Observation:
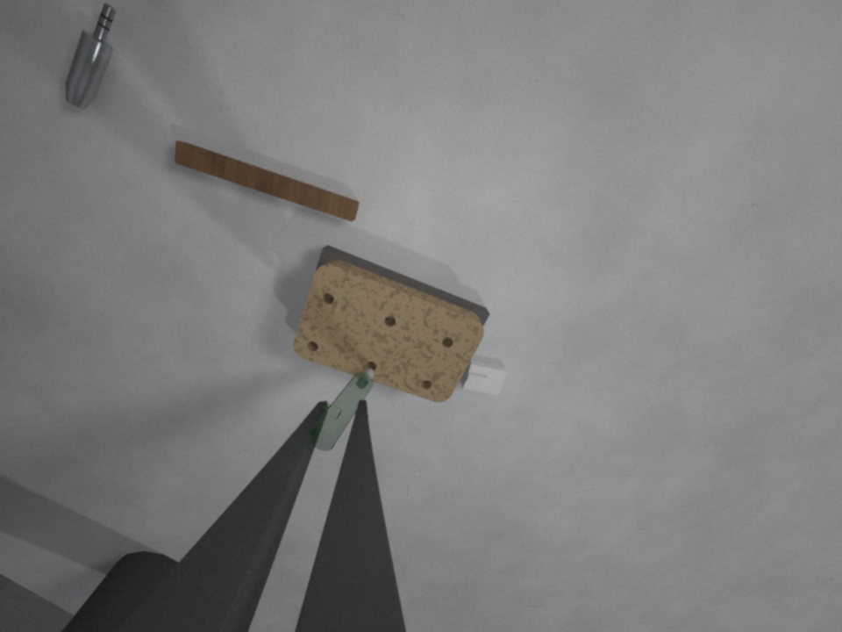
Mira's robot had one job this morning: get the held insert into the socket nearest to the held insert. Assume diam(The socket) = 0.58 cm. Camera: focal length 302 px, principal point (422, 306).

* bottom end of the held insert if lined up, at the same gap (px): (370, 368)
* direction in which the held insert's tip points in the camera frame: [0.22, -0.33, 0.92]
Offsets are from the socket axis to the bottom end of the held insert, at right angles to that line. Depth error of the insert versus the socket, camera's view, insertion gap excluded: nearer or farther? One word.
farther
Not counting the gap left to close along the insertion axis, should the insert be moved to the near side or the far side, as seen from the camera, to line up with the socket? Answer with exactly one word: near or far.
near
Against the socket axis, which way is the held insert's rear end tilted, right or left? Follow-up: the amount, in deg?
14° left
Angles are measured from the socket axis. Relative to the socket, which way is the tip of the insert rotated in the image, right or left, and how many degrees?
Right, 14 degrees
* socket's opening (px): (371, 366)
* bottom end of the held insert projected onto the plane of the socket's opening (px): (370, 369)
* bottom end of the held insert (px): (370, 371)
